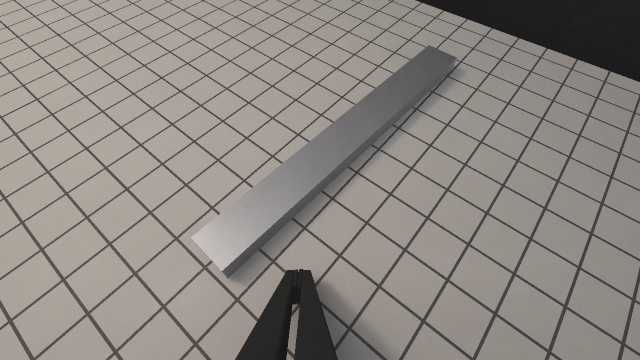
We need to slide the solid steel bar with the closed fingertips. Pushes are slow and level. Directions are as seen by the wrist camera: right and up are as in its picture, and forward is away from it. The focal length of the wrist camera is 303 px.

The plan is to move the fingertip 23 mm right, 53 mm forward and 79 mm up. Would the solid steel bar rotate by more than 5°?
Yes

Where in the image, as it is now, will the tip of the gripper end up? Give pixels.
(336, 142)

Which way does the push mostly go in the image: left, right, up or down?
up

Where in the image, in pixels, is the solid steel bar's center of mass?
(352, 134)
